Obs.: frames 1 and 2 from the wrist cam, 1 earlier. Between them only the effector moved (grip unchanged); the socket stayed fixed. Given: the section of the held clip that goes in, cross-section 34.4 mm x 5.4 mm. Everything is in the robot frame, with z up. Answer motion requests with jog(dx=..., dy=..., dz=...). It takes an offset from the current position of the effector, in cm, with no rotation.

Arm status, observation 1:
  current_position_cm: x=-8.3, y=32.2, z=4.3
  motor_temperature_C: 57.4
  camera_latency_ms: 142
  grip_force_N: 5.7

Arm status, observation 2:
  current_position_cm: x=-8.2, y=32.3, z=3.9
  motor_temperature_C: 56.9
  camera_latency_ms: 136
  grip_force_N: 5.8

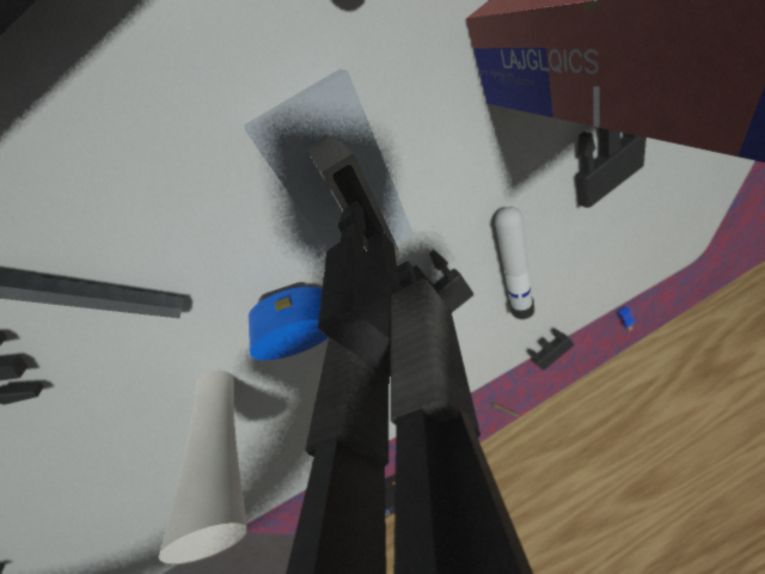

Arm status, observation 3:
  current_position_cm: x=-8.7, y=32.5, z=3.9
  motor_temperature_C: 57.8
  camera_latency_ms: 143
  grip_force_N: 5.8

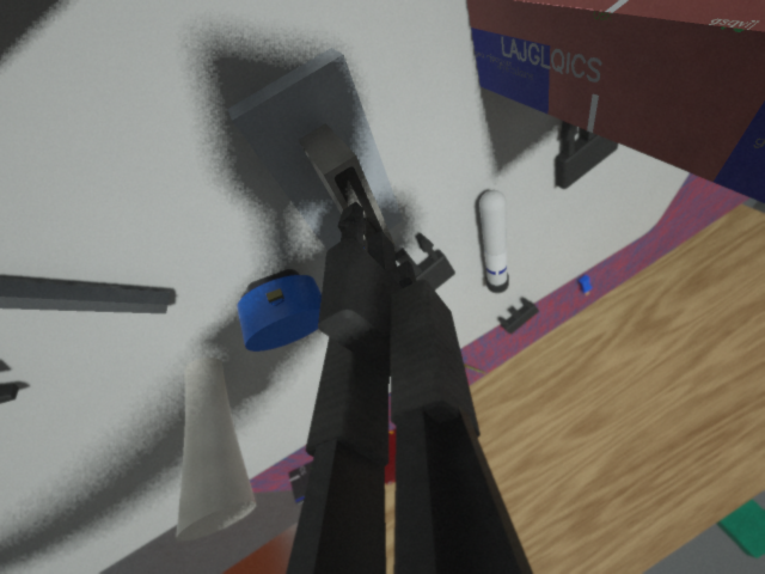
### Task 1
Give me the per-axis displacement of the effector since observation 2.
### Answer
x=-0.5, y=0.2, z=0.0
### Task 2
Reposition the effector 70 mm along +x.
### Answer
jog(dx=7.0, dy=0.0, dz=0.0)
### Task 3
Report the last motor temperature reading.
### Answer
57.8 C
